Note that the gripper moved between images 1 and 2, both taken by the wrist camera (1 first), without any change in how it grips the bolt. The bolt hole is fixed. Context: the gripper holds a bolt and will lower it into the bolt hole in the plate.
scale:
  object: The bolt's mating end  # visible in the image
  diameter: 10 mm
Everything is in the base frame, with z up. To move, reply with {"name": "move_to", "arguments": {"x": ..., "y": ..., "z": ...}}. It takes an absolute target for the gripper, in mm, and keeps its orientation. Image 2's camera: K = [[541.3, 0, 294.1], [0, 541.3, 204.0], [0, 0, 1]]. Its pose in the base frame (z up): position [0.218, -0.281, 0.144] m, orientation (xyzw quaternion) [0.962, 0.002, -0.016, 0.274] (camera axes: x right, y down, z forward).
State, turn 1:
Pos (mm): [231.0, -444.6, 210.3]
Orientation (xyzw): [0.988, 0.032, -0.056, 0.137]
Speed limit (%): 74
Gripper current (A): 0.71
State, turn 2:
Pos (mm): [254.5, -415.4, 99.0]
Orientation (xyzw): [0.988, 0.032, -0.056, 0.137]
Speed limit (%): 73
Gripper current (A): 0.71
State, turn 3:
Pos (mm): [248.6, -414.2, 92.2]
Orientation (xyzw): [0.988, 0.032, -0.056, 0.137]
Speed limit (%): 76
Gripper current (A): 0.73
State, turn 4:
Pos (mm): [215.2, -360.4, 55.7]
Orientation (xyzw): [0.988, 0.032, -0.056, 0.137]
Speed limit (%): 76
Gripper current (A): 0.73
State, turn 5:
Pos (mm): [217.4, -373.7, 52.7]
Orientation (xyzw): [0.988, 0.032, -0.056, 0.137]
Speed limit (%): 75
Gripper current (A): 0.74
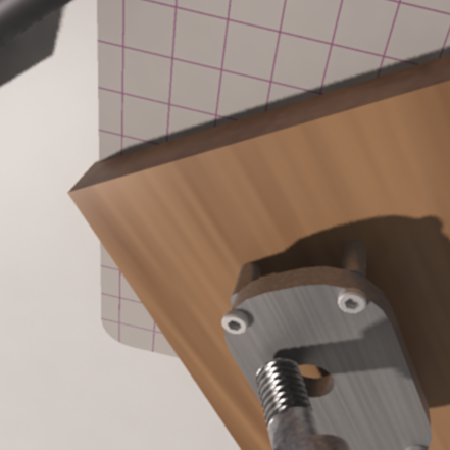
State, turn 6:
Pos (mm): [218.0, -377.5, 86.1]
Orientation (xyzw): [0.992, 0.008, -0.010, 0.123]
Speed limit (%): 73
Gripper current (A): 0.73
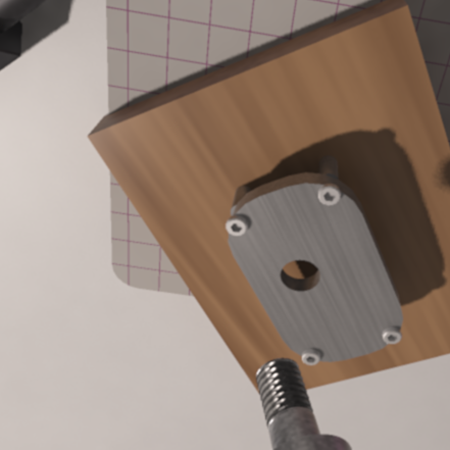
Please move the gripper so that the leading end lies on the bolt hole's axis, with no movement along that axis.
{"name": "move_to", "arguments": {"x": 222.2, "y": -378.6, "z": 86.1}}
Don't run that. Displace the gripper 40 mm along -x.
{"name": "move_to", "arguments": {"x": 178.0, "y": -377.5, "z": 86.1}}
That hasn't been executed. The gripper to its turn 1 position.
{"name": "move_to", "arguments": {"x": 231.0, "y": -444.6, "z": 210.3}}
